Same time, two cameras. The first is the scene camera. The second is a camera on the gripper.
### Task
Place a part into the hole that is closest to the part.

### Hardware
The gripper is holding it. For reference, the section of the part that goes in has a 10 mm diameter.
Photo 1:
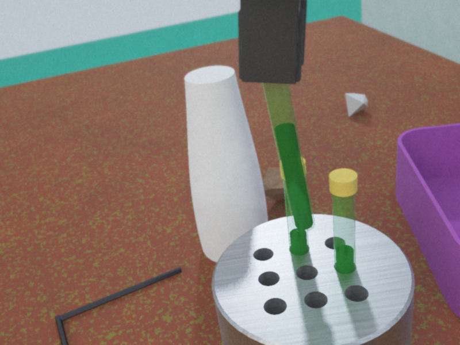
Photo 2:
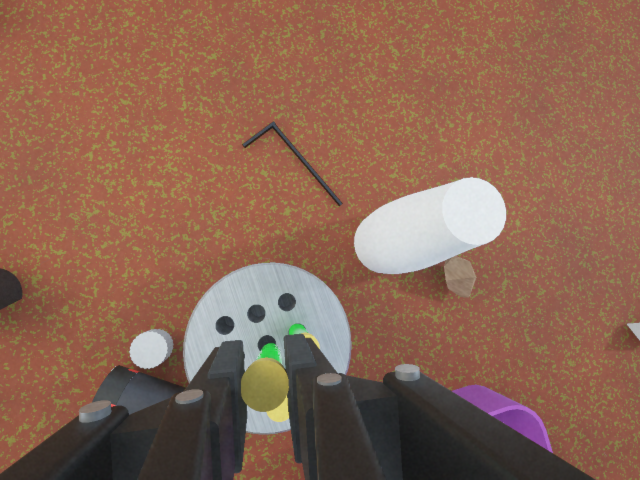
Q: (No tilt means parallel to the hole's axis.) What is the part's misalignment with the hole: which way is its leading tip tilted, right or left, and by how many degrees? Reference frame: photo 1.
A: Right, 6 degrees
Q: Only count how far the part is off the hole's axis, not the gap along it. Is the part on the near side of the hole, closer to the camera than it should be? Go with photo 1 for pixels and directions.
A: No
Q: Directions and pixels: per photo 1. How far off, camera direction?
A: 2.1 mm too far from the camera.
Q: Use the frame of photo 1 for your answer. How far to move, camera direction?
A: 2.1 mm toward the camera.
